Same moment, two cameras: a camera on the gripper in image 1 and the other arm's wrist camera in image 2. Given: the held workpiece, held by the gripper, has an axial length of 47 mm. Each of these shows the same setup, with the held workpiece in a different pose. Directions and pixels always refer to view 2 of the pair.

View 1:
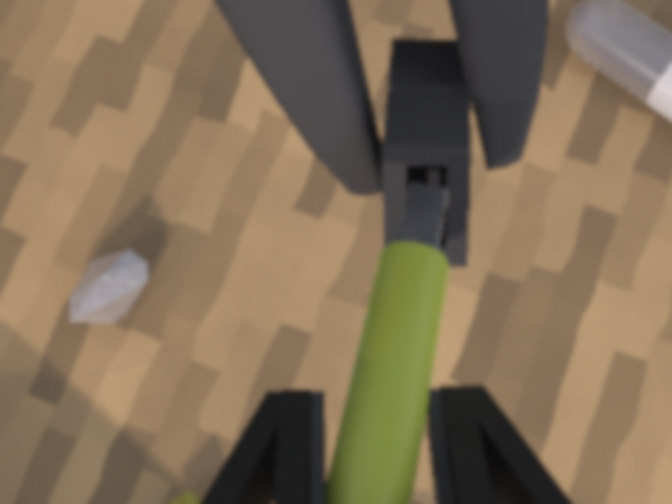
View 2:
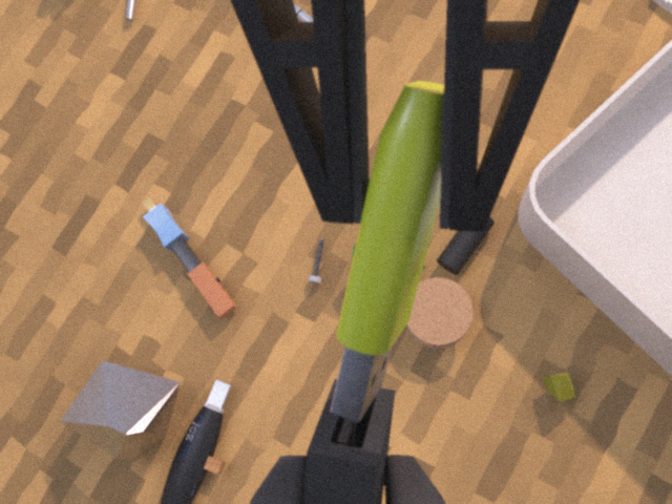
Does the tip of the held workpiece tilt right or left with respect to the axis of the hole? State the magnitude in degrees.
left, 7 deg

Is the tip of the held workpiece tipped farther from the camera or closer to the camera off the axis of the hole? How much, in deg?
closer, 5 deg
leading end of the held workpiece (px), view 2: [357, 398]
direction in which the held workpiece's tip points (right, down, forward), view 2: [-0.19, 0.91, 0.36]

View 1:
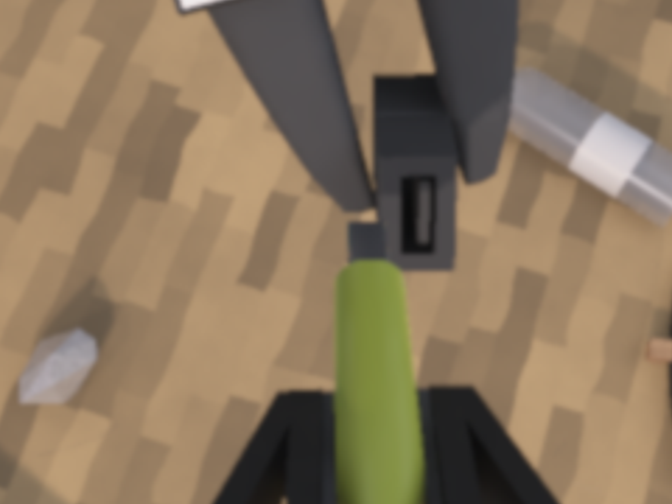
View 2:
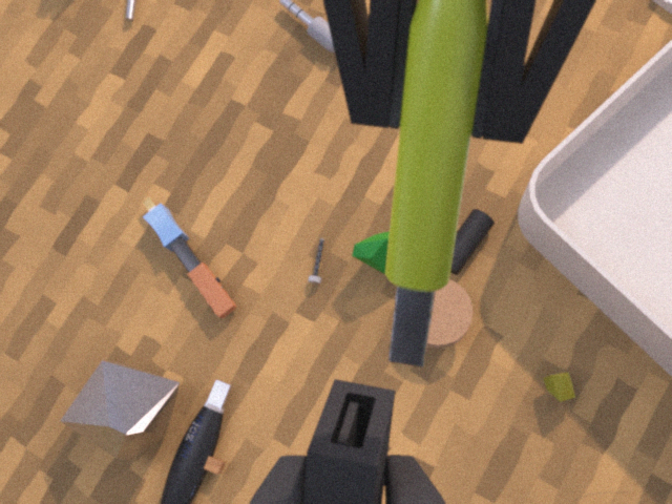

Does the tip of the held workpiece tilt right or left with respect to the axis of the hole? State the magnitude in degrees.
0 deg

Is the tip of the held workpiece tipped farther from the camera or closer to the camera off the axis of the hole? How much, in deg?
0 deg
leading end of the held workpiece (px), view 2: [410, 340]
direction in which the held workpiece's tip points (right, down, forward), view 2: [-0.06, 0.90, 0.44]

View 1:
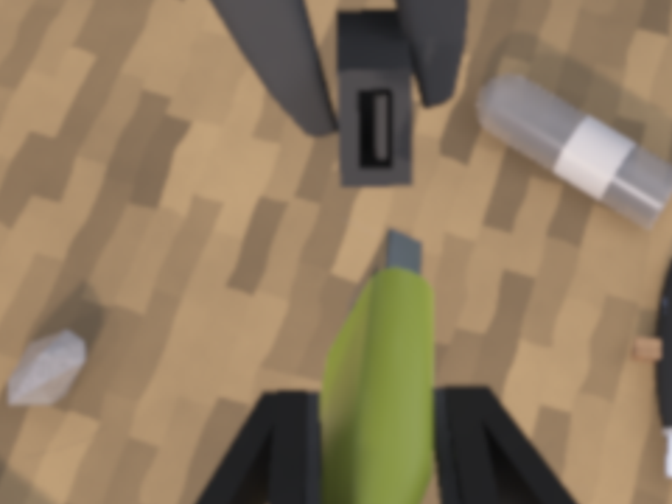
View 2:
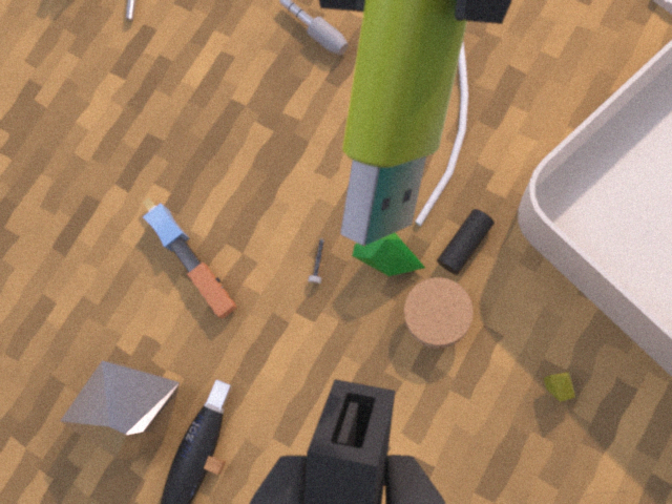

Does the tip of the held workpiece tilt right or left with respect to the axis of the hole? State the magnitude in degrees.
left, 5 deg

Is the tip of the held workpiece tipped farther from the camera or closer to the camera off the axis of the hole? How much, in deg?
0 deg
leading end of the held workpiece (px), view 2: [376, 230]
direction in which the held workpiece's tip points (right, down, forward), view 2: [-0.14, 0.88, 0.45]

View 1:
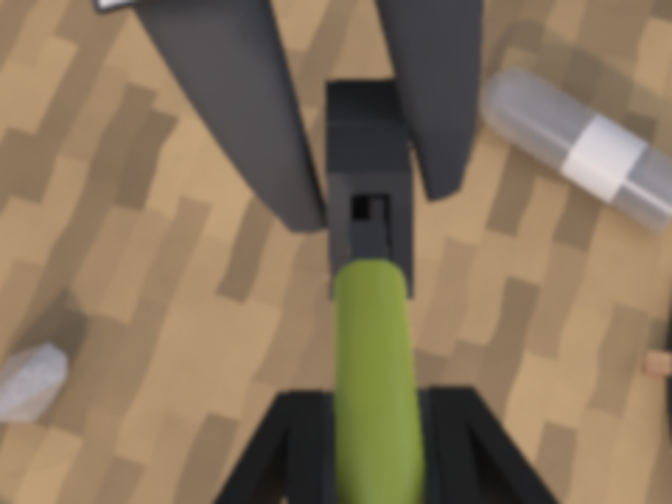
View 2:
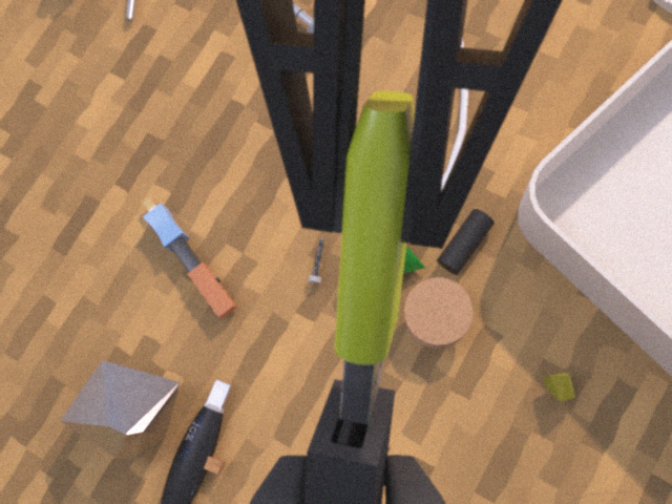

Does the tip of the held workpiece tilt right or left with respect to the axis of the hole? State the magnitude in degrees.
0 deg

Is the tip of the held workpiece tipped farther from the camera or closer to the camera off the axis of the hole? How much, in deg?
0 deg
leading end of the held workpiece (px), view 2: [361, 398]
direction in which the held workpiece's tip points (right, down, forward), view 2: [-0.06, 0.90, 0.44]

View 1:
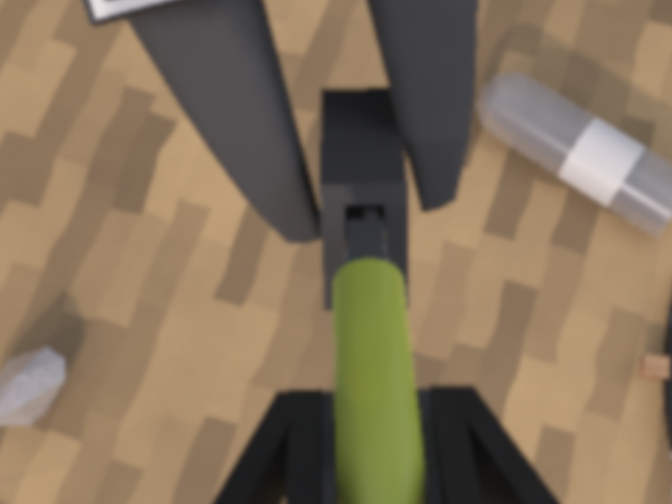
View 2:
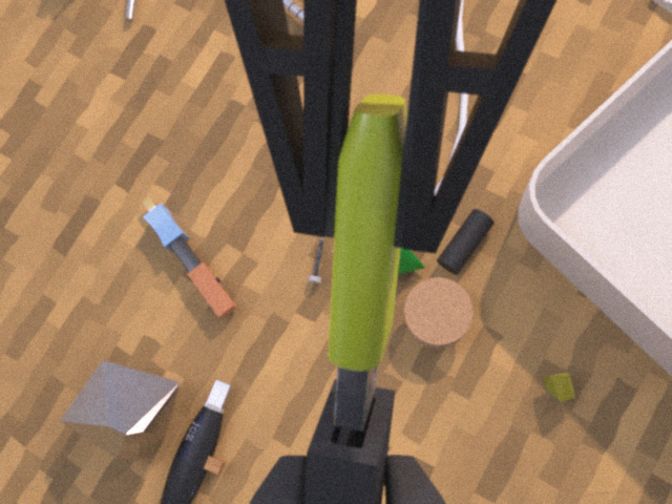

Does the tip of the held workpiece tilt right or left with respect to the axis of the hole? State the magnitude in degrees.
0 deg

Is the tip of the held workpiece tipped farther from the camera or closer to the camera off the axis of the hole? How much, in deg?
0 deg
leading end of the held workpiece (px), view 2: [356, 404]
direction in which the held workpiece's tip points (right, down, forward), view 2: [-0.05, 0.90, 0.44]
